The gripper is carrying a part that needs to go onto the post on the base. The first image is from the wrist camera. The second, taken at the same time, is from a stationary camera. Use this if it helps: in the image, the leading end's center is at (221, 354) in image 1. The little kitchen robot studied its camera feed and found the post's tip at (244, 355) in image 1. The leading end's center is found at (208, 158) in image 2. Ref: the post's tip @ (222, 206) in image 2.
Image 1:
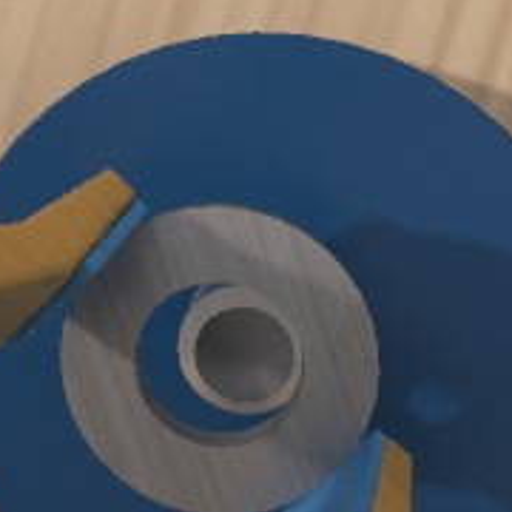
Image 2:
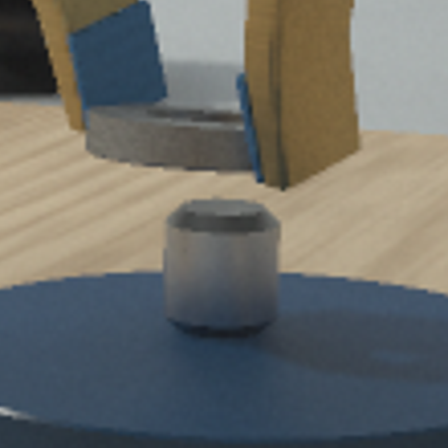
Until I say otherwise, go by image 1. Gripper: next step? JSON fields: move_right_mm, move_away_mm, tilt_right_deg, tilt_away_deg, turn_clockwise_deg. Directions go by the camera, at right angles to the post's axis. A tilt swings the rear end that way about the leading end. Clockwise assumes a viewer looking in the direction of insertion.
{"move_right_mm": 2.4, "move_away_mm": 1.3, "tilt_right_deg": -1, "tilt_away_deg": 5, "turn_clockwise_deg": 0}
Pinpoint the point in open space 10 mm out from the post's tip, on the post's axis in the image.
(239, 383)
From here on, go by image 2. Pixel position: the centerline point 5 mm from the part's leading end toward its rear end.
(210, 120)
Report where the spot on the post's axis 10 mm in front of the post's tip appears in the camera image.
(224, 130)
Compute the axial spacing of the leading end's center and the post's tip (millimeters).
6.0
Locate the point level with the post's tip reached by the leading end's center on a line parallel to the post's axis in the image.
(207, 203)
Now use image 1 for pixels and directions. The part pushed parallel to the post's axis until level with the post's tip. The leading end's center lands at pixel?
(224, 339)
